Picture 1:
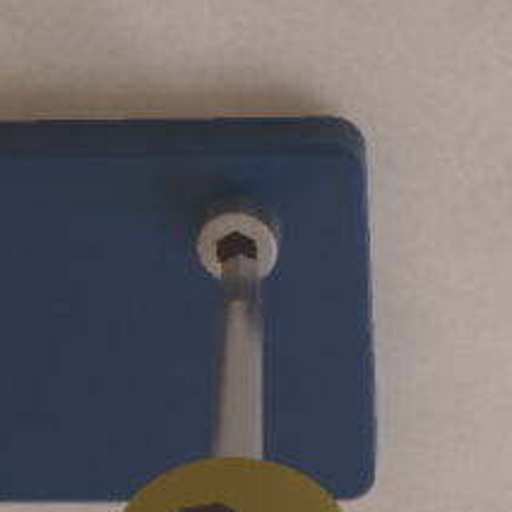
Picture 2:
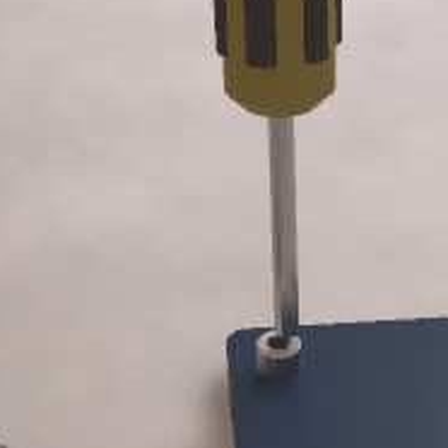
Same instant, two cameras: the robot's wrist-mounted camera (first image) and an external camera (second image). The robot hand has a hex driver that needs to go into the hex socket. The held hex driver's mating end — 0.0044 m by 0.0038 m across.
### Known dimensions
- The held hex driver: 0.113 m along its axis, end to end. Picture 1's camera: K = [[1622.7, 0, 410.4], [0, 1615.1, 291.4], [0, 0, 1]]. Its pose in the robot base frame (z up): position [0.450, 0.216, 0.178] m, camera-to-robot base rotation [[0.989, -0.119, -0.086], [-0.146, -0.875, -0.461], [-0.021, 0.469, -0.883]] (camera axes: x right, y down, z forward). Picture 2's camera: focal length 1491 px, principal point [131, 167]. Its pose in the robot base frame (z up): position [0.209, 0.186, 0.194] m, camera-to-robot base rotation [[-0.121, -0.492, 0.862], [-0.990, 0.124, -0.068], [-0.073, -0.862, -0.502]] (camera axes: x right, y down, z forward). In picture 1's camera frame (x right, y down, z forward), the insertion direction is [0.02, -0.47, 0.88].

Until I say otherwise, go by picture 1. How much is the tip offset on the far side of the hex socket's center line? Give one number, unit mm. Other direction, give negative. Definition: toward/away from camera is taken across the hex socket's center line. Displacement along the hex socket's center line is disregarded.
1.4
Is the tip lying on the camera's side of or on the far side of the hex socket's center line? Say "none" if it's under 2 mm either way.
none
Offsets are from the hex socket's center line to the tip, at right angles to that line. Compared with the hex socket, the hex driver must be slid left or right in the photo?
Left
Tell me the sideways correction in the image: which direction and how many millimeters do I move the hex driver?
Left, 0.9 mm
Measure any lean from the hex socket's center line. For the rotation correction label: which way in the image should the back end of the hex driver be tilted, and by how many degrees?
Left, 6°
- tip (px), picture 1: [240, 271]
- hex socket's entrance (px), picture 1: [236, 251]
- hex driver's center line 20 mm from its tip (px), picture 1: [238, 374]
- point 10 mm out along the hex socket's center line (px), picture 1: [224, 297]
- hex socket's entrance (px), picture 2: [278, 342]
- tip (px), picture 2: [287, 333]
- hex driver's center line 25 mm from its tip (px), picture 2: [283, 206]
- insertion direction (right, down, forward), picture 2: [0.07, 0.86, 0.50]
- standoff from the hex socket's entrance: 1.5 mm
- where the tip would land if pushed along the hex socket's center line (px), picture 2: [287, 340]
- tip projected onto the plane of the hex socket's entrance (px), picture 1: [242, 265]
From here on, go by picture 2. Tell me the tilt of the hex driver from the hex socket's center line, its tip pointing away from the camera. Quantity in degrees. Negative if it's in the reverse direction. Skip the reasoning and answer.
-6
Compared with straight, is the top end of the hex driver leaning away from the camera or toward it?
Away
